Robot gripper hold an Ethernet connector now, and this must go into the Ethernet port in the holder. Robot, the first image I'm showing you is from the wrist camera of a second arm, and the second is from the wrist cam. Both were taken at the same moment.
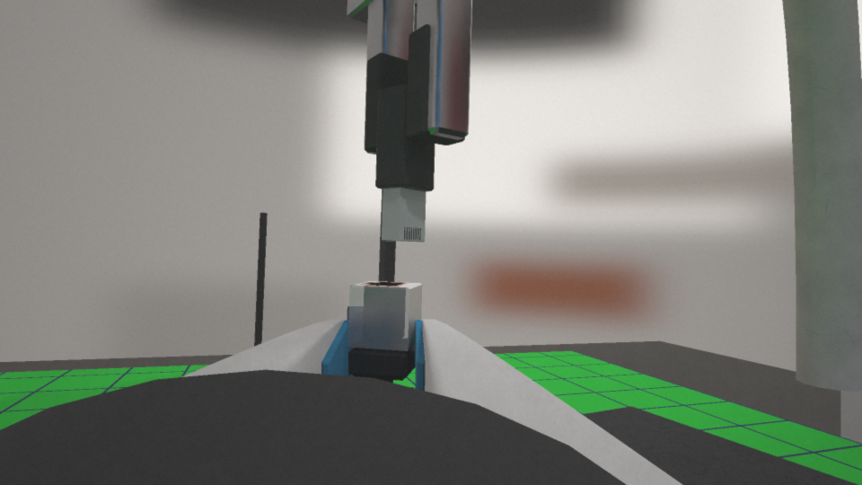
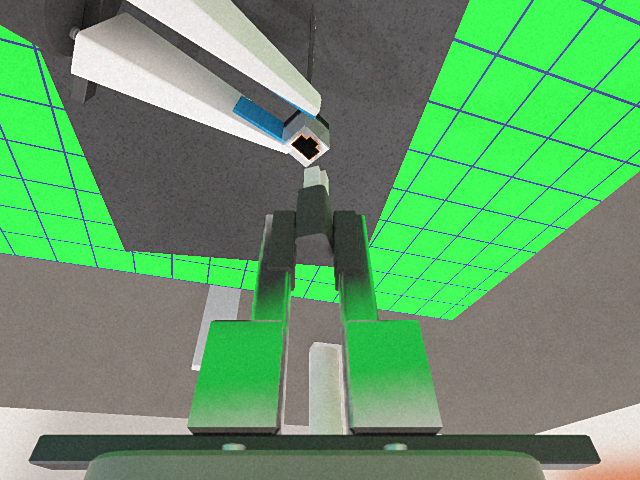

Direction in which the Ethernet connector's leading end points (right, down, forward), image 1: [-0.03, 1.00, -0.01]
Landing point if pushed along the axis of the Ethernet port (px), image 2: (315, 161)
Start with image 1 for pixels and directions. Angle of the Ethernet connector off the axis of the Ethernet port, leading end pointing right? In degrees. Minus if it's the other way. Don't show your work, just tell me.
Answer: 0.0
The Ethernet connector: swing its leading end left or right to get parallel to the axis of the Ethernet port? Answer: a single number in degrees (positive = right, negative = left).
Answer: 0.0
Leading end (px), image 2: (315, 176)
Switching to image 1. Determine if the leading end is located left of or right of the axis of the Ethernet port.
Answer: Right
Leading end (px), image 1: (403, 241)
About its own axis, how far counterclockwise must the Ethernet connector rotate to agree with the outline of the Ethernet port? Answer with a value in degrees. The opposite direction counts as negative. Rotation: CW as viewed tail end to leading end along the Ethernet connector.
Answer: 26.5
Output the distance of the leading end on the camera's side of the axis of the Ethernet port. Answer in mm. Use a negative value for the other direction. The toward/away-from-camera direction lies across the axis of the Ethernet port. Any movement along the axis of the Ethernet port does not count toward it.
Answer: -8
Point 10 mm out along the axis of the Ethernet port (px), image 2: (304, 160)
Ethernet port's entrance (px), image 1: (387, 284)
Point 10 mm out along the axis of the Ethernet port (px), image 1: (388, 247)
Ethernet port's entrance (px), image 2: (305, 148)
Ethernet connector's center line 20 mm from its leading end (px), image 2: (314, 206)
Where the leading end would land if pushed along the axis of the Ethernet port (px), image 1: (402, 282)
